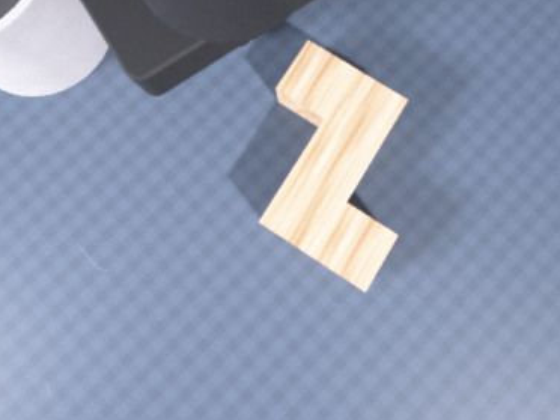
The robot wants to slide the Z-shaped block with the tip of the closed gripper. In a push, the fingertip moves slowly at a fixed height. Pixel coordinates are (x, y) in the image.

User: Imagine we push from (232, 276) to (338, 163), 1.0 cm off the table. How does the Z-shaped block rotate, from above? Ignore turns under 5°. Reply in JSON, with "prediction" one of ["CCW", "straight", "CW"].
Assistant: {"prediction": "straight"}
